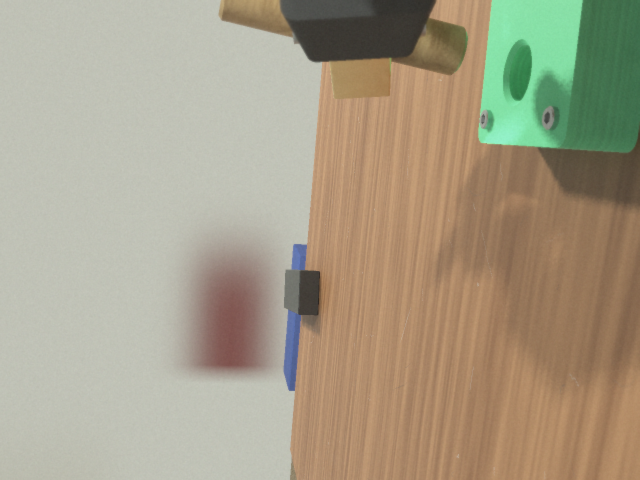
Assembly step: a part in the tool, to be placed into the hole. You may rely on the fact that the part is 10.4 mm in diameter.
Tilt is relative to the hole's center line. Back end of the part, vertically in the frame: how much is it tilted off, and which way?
7.8°, up
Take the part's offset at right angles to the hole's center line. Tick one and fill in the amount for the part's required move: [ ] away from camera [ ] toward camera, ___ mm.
Toward camera, 1 mm
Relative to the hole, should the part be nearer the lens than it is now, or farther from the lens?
Nearer
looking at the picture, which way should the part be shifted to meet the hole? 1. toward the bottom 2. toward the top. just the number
1
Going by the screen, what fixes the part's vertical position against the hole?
Bring it lower
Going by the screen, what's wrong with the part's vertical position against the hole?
It's high
